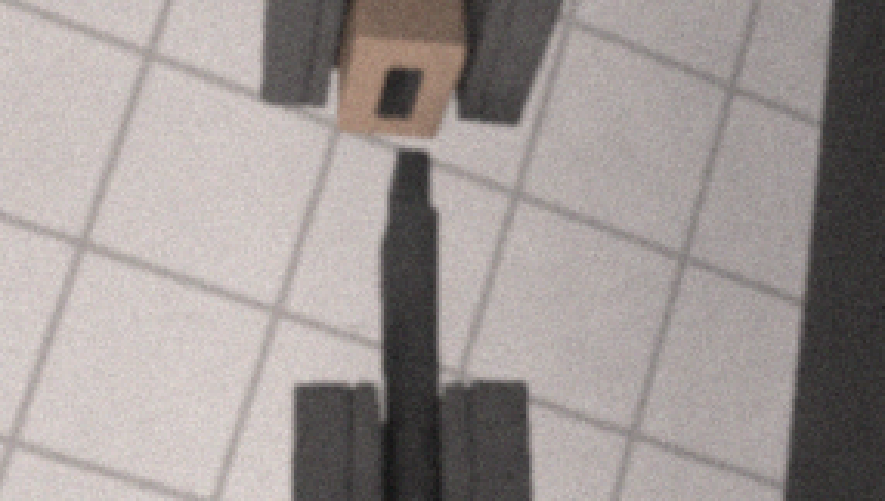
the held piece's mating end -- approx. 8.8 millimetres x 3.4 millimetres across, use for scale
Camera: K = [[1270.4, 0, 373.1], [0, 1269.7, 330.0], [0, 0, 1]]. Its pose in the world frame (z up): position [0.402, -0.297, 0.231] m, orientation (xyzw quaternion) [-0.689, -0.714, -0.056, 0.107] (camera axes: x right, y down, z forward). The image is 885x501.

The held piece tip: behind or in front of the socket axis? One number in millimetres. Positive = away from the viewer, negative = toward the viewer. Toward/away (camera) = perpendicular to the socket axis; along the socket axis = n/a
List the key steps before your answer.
Tip at (407, 173), socket at (398, 93)
Gap along the axis ≈ 10.6 mm
Pushed straight in, it lands at (407, 88)
Its miss has a component of 5.5 px toward the viewer
Scale that way ≈ 5.56 px/mm
Offset = 5.5 / 5.56 = 1.0 mm
So: -1.0
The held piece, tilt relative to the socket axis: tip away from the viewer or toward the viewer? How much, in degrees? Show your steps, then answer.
Tip at (407, 173)
30 mm back along its center line: (411, 438)
If it were straight, that would be at (410, 448)
The difference has a component of 8.7 px toward the viewer
At about 3.73 px/mm, that's 8.7 / 3.73 = 2.3 mm
Its tail end leans asin(2.3 / 30) = 4° that way, so its tip points away from the viewer
So: 4 degrees away
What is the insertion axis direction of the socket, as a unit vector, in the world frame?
[-0.93, 0.06, -0.35]
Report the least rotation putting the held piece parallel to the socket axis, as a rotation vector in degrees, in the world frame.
[0, 4, 1]
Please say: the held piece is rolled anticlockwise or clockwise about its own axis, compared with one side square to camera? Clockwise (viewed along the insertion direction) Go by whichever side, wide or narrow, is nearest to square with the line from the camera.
Clockwise
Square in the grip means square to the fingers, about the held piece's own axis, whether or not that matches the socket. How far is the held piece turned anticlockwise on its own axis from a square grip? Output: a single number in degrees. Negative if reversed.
-9
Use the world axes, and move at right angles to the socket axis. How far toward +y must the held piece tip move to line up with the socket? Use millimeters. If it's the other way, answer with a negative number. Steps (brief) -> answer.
Move to the right ≈ -0.9 mm, along [-0.03, 0.97, 0.26]
Move away from the viewer ≈ 1.0 mm, along [0.35, 0.25, -0.90]
y: -0.9 × 0.97 + 1.0 × 0.25 = -0.6 mm
So: -0.6
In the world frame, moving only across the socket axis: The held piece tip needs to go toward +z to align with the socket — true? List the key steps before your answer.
Move to the right ≈ -0.9 mm, along [-0.03, 0.97, 0.26]
Move away from the viewer ≈ 1.0 mm, along [0.35, 0.25, -0.90]
z: -0.9 × 0.26 + 1.0 × -0.9 = -1.1 mm
So: No
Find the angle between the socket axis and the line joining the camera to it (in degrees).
54
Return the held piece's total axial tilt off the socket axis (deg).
4
